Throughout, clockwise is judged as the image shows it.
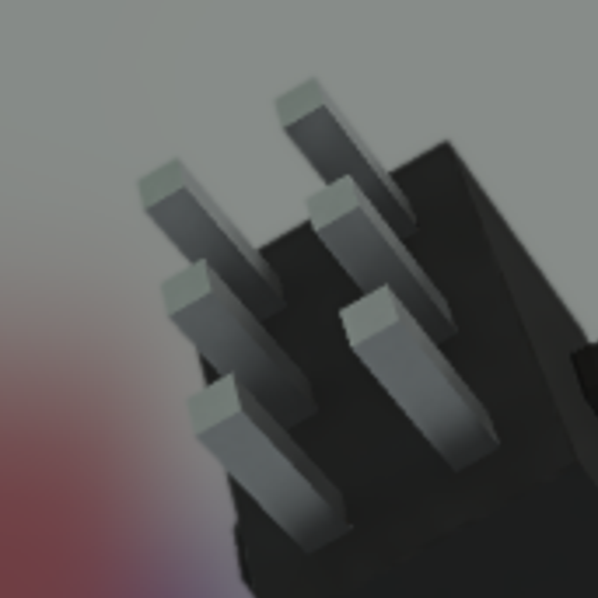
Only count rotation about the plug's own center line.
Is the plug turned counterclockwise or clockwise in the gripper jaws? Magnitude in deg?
4° counterclockwise
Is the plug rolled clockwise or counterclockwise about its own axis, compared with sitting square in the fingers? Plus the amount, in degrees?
4° counterclockwise
